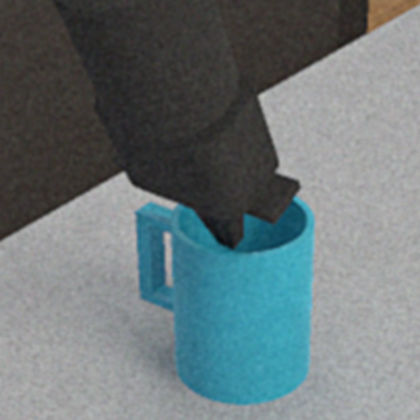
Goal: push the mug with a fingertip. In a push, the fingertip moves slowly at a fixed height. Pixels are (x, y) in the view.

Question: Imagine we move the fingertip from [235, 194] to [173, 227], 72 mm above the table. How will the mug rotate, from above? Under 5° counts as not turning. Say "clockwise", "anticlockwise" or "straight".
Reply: anticlockwise
